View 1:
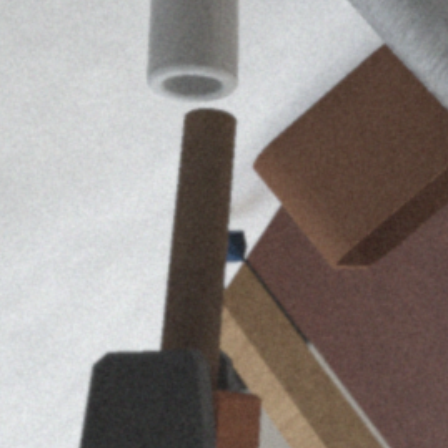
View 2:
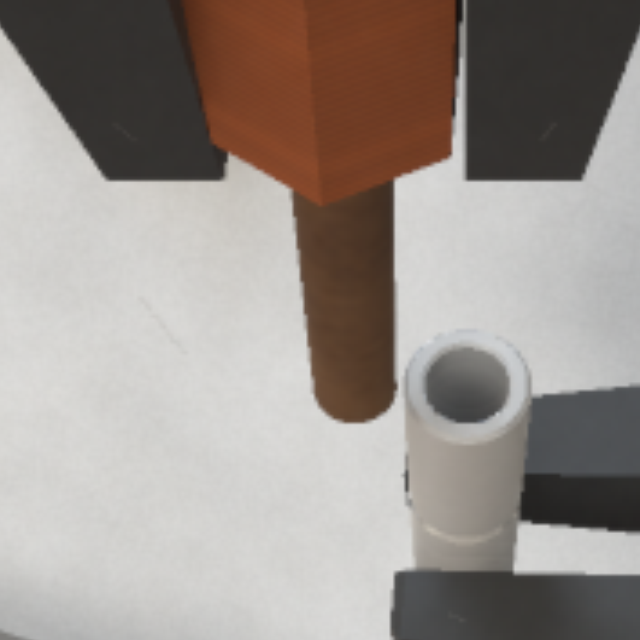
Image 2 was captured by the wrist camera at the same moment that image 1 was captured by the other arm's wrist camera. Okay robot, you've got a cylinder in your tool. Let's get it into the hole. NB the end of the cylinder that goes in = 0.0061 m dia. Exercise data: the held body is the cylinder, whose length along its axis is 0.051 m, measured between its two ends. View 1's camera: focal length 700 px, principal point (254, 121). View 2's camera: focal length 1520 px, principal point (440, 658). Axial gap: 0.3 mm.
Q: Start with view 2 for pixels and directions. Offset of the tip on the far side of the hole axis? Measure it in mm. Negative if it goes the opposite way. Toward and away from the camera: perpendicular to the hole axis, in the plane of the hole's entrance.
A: -0.3
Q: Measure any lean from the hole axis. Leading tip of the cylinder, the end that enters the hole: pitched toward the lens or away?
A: Toward the lens
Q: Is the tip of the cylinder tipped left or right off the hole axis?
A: left
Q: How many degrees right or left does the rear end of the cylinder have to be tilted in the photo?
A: 2° left.
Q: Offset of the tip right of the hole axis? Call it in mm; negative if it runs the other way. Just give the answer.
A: -8.3
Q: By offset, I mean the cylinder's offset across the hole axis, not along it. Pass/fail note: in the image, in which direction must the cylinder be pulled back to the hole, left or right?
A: Right
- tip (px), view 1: (210, 116)
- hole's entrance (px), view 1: (192, 87)
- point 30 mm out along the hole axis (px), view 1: (184, 395)
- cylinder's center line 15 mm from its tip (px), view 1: (199, 246)
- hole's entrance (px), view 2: (467, 383)
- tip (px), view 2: (355, 389)
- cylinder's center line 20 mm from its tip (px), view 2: (343, 212)
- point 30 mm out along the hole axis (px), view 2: (472, 115)
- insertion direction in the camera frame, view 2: [0.01, 0.32, 0.95]
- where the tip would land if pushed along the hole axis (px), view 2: (355, 392)
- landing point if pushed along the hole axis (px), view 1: (210, 113)
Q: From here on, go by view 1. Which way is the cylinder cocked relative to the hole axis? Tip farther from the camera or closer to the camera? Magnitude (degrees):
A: 1° farther
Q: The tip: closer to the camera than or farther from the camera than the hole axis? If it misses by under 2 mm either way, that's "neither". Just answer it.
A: farther
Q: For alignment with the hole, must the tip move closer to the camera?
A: yes
